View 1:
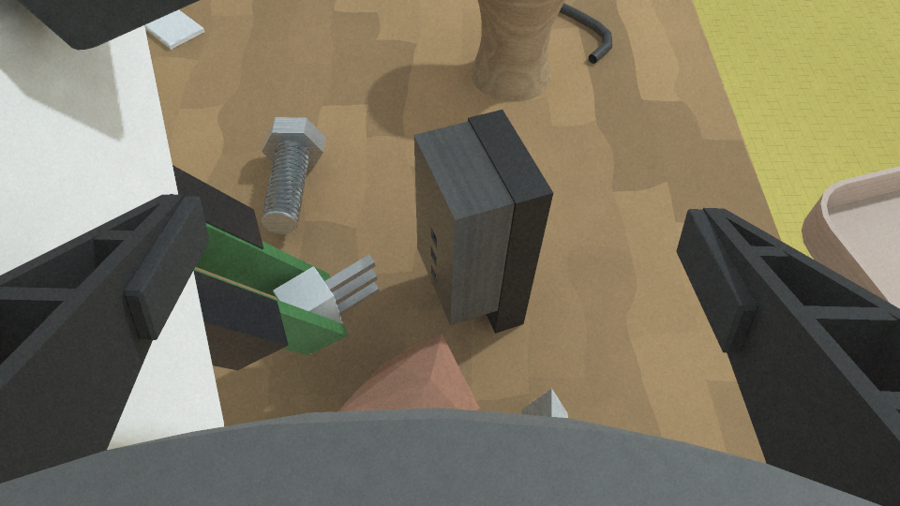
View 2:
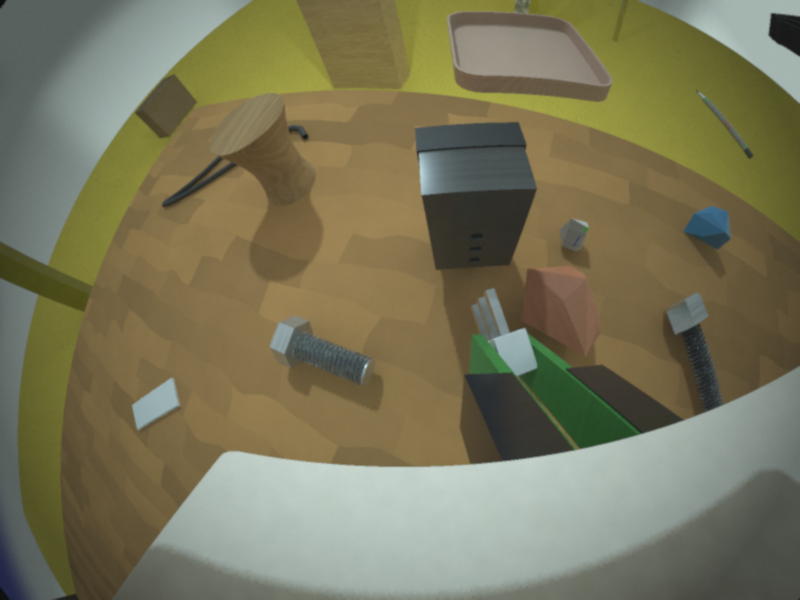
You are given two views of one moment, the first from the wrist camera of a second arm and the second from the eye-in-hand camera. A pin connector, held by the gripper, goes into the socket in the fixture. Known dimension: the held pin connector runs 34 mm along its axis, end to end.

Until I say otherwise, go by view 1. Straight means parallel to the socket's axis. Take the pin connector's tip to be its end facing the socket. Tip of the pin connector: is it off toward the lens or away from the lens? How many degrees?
Away from the lens, 4°
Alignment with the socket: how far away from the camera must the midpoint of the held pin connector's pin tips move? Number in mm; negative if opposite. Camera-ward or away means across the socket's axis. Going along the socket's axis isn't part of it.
0
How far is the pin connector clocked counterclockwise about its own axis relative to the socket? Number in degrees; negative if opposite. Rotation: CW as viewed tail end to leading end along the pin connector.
-9
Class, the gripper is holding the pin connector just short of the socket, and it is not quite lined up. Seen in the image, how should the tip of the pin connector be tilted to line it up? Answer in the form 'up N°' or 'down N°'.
down 15°
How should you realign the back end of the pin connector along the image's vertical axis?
Tilt it up
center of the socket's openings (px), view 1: (433, 256)
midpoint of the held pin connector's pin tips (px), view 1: (374, 274)
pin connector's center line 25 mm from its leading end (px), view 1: (314, 310)
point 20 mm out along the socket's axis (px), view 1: (382, 271)
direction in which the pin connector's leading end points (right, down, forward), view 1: [0.81, -0.51, 0.28]
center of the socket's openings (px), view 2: (476, 249)
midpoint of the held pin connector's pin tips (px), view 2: (481, 298)
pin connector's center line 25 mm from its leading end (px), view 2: (499, 354)
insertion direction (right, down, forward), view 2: [-0.02, -0.95, 0.30]
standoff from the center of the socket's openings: 23 mm
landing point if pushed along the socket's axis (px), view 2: (476, 249)
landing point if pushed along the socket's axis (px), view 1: (433, 256)
